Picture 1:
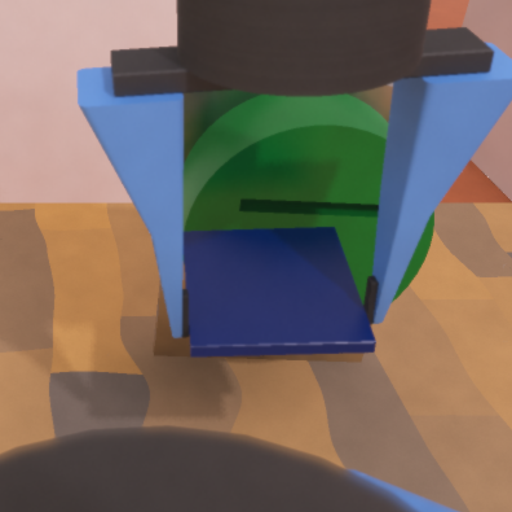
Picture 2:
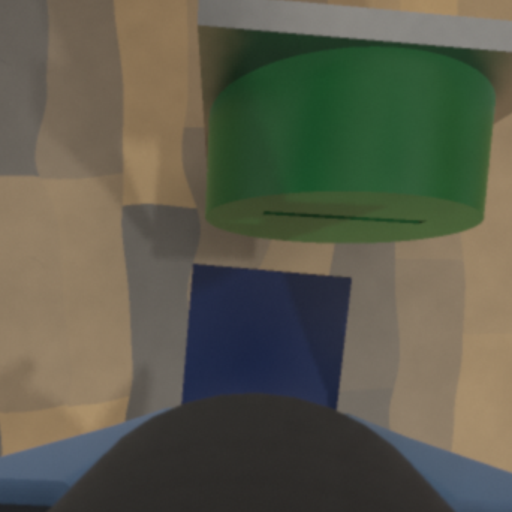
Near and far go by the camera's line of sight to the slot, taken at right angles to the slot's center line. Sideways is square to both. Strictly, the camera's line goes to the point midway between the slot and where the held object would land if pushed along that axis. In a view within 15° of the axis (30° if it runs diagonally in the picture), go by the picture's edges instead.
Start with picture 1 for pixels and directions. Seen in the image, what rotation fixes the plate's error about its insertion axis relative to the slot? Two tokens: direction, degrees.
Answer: clockwise 6

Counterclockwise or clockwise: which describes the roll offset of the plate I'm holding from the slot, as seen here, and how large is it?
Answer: Counterclockwise, 6°.

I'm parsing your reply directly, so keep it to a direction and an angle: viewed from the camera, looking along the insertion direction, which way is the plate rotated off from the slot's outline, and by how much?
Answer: counterclockwise 6°

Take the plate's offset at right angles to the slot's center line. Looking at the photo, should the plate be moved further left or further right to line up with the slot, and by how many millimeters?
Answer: Further right, 21.6 mm

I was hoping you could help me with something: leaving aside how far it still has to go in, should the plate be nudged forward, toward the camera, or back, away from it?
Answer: back

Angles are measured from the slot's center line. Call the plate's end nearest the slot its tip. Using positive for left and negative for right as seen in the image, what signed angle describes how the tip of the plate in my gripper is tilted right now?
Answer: -2°

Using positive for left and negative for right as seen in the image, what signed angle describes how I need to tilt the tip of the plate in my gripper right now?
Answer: 2°

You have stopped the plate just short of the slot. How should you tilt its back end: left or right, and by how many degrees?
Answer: Right, 2°
